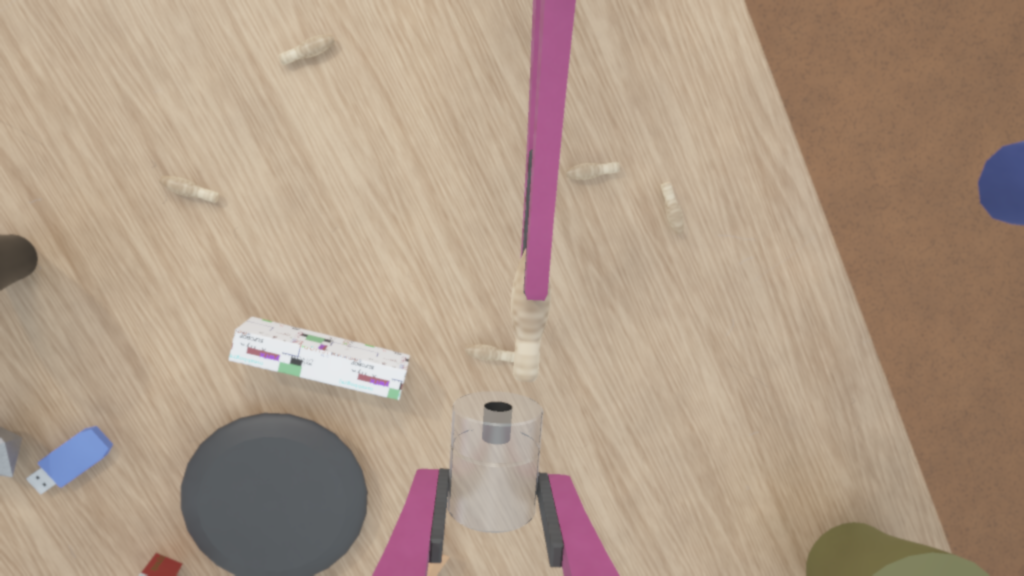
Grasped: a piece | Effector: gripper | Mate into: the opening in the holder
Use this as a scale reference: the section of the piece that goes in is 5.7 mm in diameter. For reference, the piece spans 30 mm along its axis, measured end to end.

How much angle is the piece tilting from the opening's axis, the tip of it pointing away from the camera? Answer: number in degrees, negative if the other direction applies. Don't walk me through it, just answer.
0.1

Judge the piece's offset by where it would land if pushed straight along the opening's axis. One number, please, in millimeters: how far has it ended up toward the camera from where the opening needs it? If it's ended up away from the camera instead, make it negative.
-13.4 mm

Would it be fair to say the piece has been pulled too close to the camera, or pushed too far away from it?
pushed

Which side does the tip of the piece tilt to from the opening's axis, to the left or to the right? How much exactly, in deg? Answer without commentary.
Right, 0.2°
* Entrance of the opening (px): (498, 406)
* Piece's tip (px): (525, 378)
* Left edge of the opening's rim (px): (483, 405)
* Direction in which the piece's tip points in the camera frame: [-0.06, 0.98, 0.20]
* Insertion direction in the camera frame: [-0.07, 0.98, 0.20]
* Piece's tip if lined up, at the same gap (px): (498, 397)
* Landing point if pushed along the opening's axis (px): (524, 386)
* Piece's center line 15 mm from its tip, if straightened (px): (530, 314)
